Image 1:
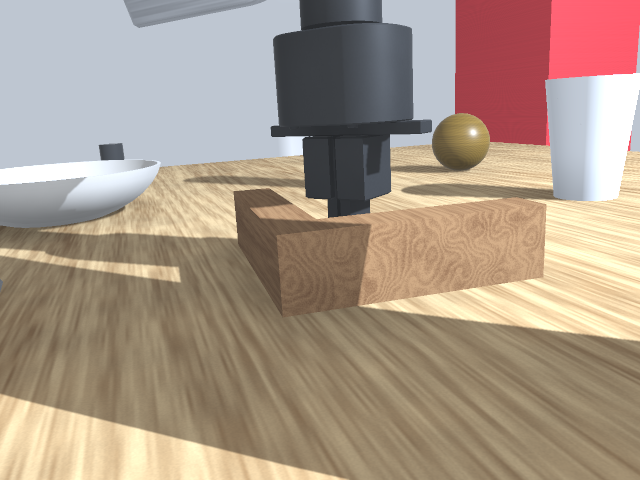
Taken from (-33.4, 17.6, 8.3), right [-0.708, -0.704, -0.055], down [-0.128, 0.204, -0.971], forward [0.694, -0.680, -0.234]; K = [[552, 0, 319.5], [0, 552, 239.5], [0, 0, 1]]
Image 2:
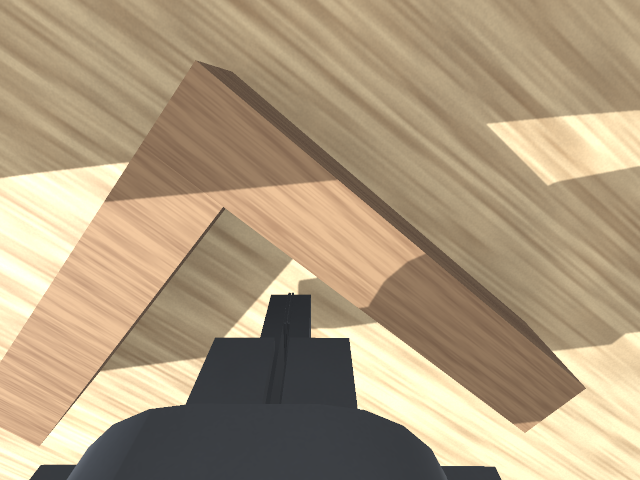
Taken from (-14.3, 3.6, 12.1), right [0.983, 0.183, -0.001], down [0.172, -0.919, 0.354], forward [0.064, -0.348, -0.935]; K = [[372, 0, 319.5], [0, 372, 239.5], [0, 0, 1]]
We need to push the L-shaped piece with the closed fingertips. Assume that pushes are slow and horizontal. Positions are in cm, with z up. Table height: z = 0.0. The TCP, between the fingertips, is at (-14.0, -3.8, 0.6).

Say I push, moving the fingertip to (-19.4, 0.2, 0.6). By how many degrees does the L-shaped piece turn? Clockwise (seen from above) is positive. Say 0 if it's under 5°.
12

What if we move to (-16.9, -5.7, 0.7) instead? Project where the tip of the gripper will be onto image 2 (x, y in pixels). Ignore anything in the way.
(204, 351)

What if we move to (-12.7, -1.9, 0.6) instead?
(337, 276)
